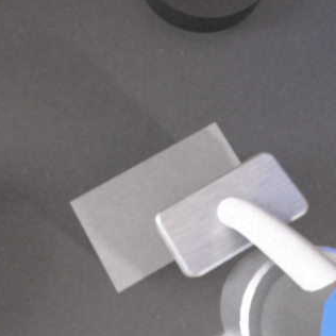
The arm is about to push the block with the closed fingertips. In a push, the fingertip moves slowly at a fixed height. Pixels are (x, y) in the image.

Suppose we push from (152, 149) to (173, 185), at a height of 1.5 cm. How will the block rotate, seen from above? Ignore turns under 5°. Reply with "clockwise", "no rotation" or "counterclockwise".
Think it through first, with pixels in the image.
In the image, it goes mostly down.
The center of mass is at (161, 209). Projected to the push's height, it's at (157, 212).
The push's line passes right of the center of mass.
Pushing down, right of the center of mass, turns it clockwise.
Answer: clockwise
